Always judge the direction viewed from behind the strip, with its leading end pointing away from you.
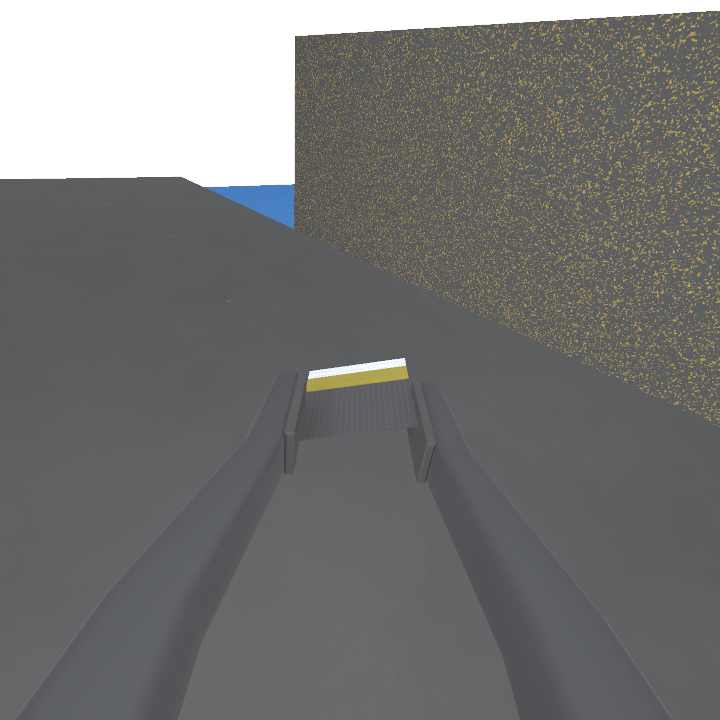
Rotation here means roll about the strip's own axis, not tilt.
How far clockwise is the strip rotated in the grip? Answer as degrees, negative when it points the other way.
-15
